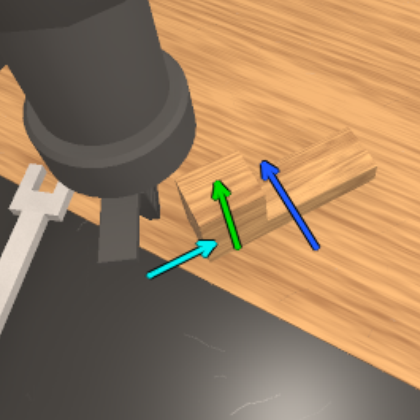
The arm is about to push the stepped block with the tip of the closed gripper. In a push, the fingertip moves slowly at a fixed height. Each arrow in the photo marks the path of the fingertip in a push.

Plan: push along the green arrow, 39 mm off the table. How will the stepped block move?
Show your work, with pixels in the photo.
The push goes from (237, 247) to (217, 183).
In the photo, it goes mostly up.
The center of mass is at (260, 194). Projected to the push's height, it's at (258, 177).
The push's line passes left of the center of mass.
Pushing up, left of the center of mass, turns it clockwise.
Answer: It slides, and turns clockwise by about 25° (seen from above).
